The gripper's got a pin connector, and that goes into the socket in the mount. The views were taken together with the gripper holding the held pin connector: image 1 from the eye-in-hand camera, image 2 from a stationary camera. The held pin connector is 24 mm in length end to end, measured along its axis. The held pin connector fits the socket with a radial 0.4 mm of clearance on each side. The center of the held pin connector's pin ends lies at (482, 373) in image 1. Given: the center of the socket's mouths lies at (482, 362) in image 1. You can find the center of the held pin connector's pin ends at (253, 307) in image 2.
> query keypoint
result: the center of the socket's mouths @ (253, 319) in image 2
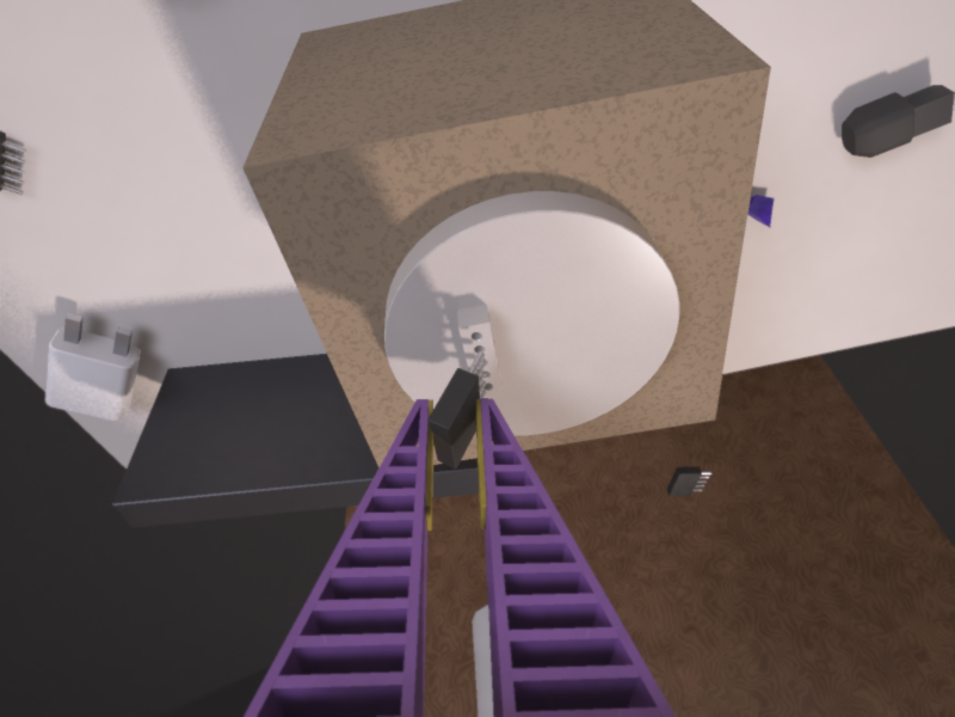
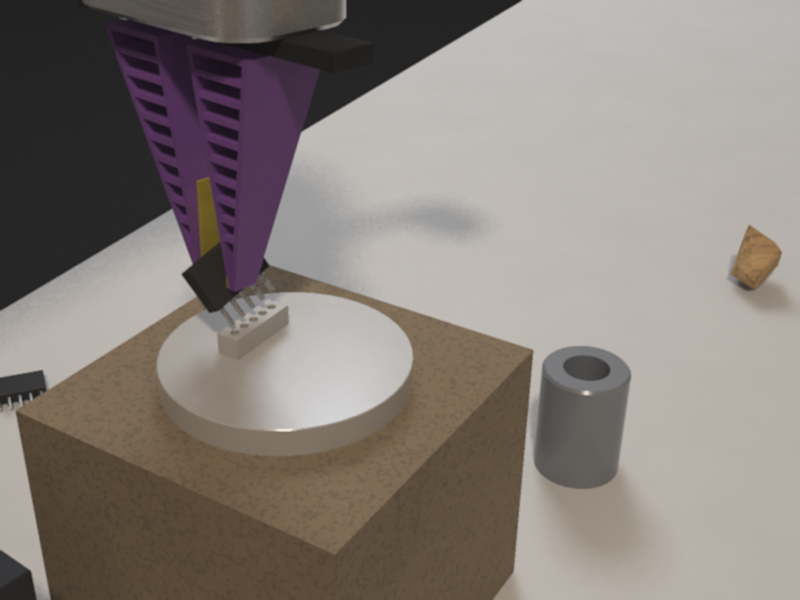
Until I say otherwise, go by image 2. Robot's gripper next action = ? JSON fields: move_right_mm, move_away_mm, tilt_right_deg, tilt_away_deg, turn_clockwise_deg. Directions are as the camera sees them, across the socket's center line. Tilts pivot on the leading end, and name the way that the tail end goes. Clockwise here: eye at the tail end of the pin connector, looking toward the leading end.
{"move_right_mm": -0.1, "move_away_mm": -0.3, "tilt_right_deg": 31, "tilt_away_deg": -14, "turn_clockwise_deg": -10}
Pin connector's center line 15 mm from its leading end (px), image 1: (458, 416)
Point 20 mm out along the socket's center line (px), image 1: (488, 415)
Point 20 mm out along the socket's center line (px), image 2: (250, 268)
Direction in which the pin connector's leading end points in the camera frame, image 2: [0.53, 0.80, 0.30]
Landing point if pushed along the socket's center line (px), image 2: (253, 318)
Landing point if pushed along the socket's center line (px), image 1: (481, 362)
